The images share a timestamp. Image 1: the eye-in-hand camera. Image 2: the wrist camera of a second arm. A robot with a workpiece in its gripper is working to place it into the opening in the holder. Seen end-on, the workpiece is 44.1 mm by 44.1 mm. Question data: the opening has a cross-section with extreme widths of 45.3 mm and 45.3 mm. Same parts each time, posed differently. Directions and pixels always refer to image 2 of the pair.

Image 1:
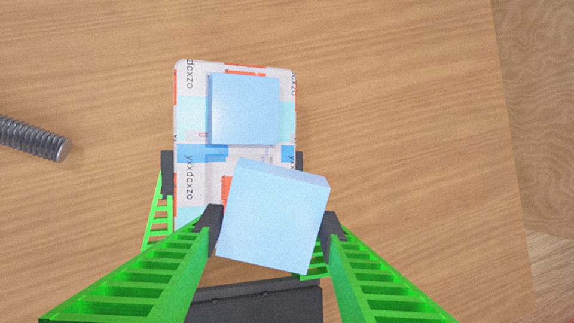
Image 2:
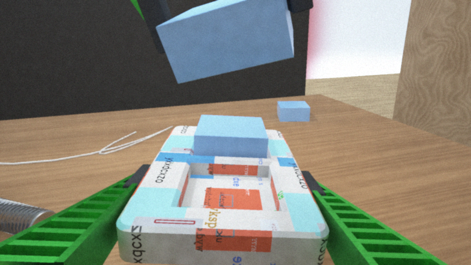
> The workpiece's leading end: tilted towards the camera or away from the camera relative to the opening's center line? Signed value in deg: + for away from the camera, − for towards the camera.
10
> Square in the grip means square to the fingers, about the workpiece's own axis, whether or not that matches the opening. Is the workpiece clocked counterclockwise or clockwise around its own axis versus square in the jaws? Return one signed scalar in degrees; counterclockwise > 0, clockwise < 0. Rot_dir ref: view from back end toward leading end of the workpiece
-10
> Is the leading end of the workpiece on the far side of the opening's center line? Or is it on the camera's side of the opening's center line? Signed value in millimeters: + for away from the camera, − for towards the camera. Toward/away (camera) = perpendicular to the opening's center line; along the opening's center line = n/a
-1
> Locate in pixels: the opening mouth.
(230, 180)
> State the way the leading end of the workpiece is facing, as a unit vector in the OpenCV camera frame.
[0.28, 0.84, 0.46]

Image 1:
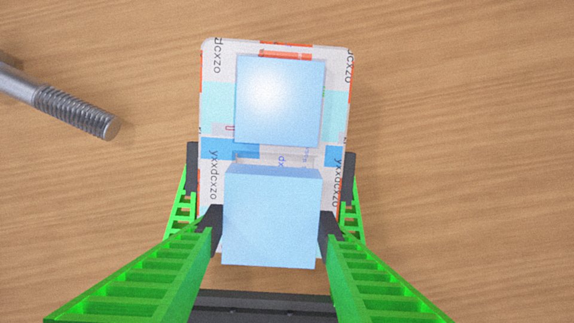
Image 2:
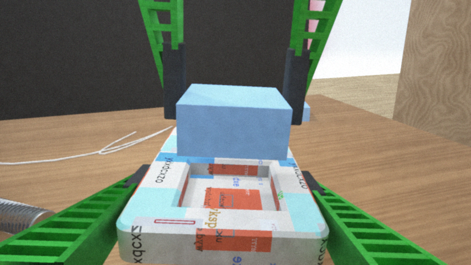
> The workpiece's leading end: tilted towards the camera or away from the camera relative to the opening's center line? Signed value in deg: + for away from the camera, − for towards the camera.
0
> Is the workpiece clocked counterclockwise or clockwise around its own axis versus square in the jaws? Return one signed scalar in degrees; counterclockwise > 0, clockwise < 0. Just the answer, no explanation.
0
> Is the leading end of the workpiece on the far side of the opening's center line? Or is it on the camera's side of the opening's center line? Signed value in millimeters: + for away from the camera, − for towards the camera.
0
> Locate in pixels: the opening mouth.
(230, 180)
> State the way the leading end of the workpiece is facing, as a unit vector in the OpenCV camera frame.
[-0.05, 0.94, 0.33]

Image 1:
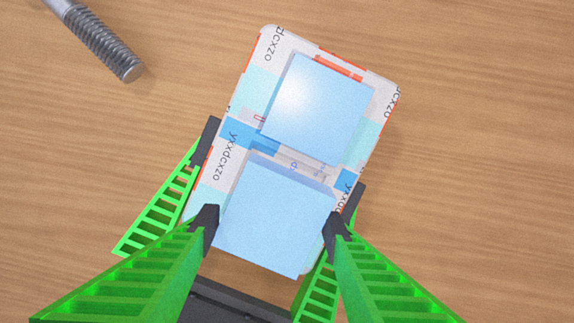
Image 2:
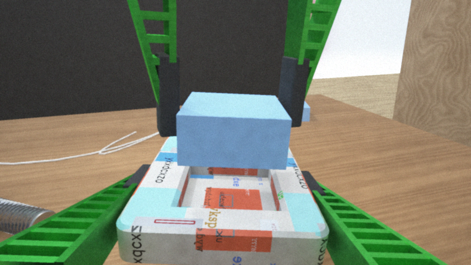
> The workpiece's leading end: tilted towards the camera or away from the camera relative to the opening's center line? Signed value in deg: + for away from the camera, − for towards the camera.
0
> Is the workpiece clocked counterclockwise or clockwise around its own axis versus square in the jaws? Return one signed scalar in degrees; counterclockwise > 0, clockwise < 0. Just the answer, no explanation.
-21
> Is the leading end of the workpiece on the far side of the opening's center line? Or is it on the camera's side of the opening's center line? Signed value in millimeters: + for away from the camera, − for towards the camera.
0
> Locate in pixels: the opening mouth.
(230, 180)
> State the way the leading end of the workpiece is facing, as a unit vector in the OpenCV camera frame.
[-0.05, 0.94, 0.33]

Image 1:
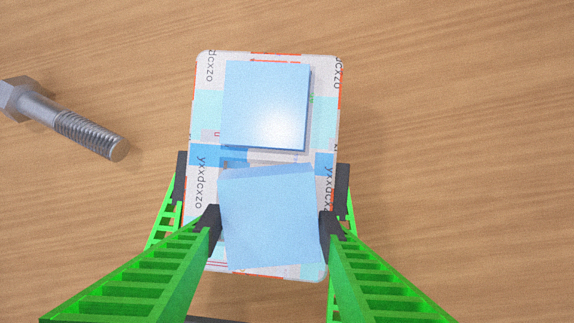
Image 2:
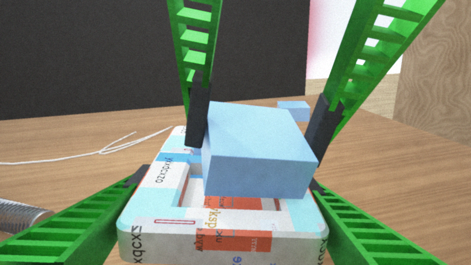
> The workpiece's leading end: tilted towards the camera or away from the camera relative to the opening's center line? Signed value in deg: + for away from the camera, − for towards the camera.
13
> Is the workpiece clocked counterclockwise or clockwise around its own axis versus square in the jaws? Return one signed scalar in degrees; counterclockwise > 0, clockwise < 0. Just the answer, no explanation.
9
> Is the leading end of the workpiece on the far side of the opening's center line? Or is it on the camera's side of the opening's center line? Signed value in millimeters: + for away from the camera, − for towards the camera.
1
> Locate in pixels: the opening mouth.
(230, 180)
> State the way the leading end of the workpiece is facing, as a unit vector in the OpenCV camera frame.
[-0.19, 0.83, 0.53]

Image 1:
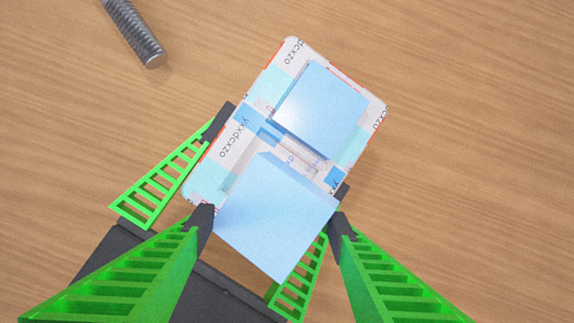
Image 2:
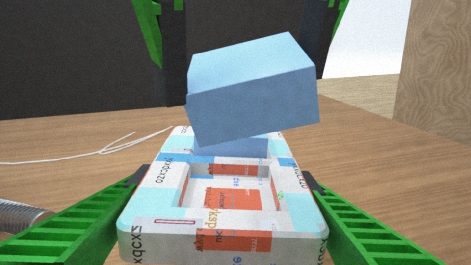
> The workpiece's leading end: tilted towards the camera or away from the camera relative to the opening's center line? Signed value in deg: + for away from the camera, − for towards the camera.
14
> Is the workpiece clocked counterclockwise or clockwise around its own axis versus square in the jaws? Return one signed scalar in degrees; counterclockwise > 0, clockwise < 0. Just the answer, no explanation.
-30
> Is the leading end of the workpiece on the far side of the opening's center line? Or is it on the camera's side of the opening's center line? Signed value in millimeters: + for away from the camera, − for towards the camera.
-9
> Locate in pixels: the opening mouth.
(230, 180)
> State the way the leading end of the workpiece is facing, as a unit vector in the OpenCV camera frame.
[0.23, 0.82, 0.53]
